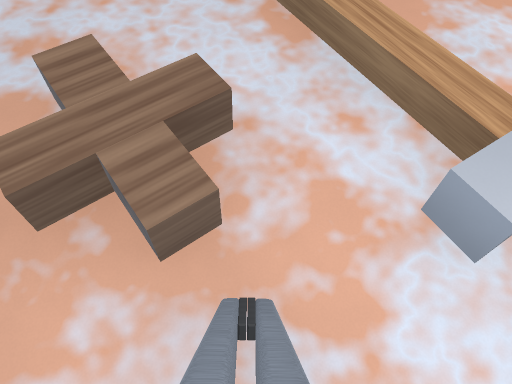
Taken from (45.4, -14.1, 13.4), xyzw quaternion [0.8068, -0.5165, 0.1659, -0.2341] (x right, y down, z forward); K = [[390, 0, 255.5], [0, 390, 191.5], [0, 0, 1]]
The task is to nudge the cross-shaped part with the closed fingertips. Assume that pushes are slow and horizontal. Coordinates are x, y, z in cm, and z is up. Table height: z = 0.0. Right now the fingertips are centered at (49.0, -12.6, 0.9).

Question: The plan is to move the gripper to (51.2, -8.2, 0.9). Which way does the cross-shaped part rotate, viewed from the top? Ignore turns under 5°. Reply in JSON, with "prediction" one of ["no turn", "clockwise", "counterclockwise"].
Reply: {"prediction": "no turn"}
